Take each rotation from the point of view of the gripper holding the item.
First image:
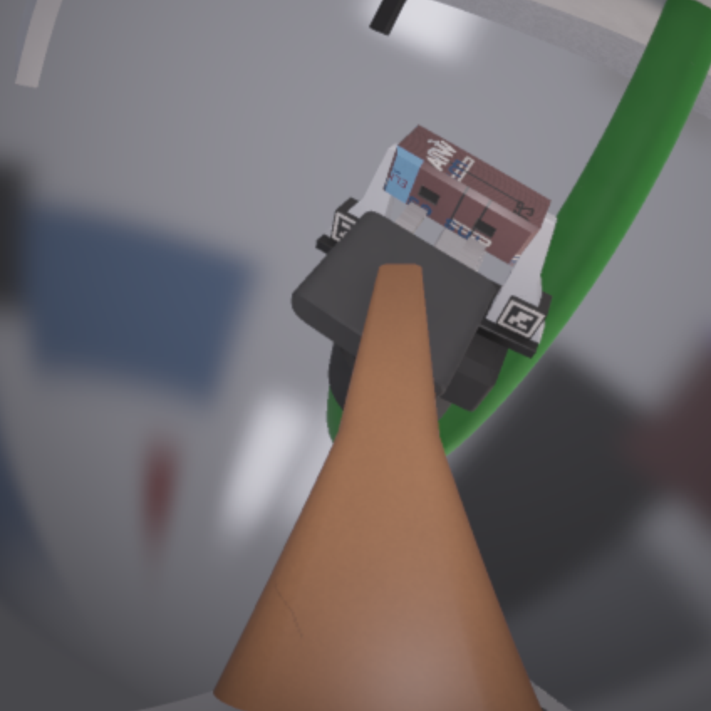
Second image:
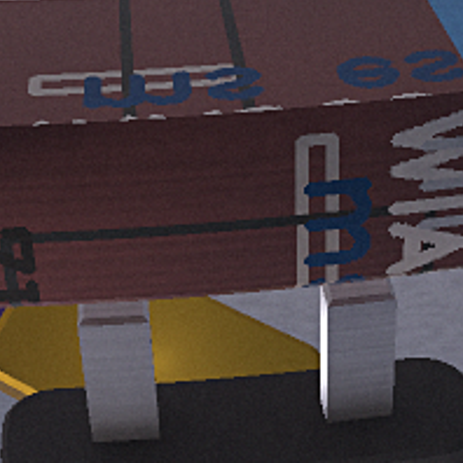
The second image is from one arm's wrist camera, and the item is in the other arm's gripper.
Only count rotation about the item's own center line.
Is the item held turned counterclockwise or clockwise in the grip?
clockwise
